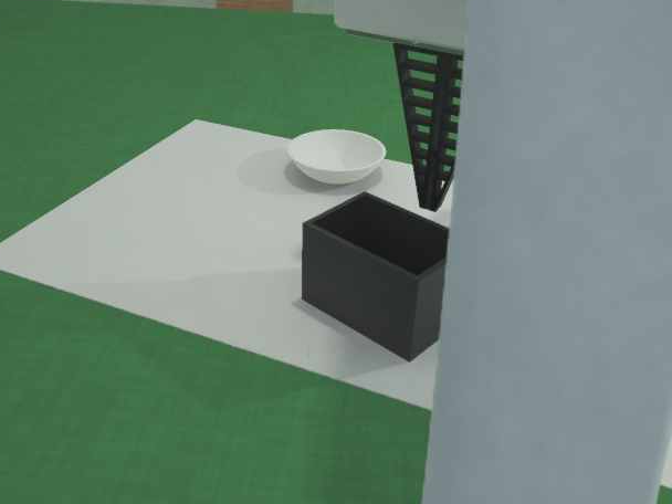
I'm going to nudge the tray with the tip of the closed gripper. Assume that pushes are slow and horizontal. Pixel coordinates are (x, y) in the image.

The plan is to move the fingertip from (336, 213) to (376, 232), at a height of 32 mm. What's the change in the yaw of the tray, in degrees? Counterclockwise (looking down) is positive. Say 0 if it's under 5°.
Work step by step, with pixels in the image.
In the image, it goes mostly right.
The center of mass is at (385, 277). Projected to the push's height, it's at (386, 268).
The push's line passes above the center of mass.
Pushing right, above the center of mass, turns it clockwise.
Answer: -15
